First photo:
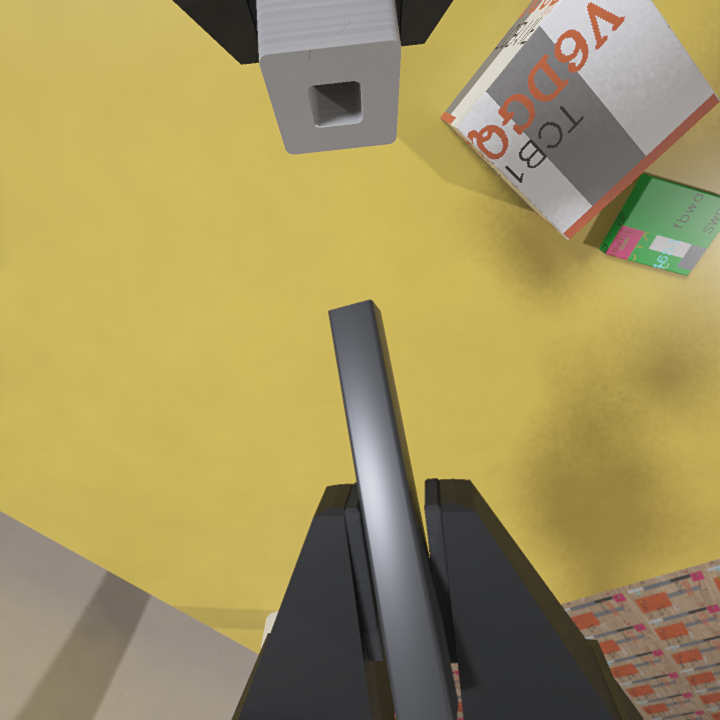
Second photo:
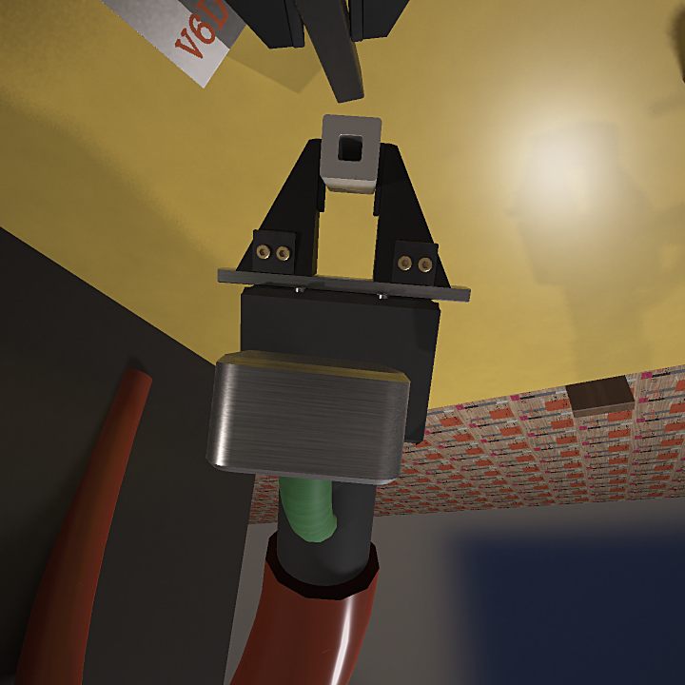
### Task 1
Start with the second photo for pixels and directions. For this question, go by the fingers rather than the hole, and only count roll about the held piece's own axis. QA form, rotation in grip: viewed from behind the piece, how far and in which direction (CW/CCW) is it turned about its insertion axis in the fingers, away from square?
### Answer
4° CCW
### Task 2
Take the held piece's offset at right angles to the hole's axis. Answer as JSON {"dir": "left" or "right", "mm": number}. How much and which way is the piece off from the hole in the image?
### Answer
{"dir": "right", "mm": 1}
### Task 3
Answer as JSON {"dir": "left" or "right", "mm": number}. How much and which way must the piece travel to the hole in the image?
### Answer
{"dir": "left", "mm": 1}
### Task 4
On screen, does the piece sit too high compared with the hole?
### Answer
Yes
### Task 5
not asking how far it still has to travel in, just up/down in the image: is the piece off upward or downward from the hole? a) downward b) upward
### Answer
b
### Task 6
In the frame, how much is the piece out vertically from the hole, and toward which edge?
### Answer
8 mm, toward the top edge
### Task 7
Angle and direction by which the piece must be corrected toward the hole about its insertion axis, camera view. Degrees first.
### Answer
13° clockwise
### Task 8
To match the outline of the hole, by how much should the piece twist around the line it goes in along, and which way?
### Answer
Clockwise, 13°.
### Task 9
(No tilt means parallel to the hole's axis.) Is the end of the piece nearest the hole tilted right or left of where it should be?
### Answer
right
